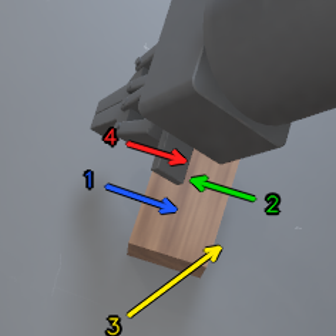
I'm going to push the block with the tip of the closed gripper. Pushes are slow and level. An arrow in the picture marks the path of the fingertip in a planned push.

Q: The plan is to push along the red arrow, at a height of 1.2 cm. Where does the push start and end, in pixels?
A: From (128, 143) to (183, 160)

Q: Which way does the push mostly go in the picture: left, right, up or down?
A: right

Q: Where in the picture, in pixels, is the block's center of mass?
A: (182, 206)

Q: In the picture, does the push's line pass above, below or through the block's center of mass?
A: Above it

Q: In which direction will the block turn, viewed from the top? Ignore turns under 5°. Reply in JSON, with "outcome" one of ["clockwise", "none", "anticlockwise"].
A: {"outcome": "clockwise"}
